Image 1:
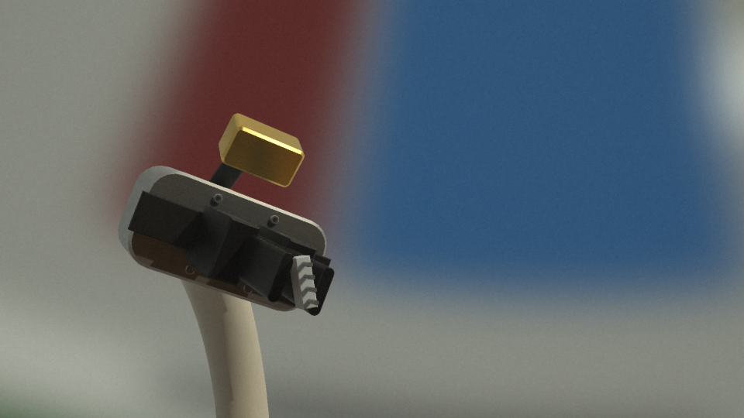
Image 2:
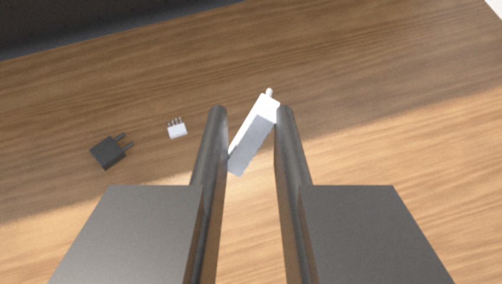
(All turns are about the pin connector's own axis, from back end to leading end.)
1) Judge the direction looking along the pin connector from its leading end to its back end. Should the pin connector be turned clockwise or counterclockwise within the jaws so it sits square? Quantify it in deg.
clockwise, 28.3°

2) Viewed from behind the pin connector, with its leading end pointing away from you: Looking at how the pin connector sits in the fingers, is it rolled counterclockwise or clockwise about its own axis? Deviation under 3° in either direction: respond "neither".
clockwise

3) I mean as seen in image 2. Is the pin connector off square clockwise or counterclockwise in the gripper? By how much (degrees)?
clockwise, 28.3°

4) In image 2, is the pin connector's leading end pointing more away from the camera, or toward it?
away
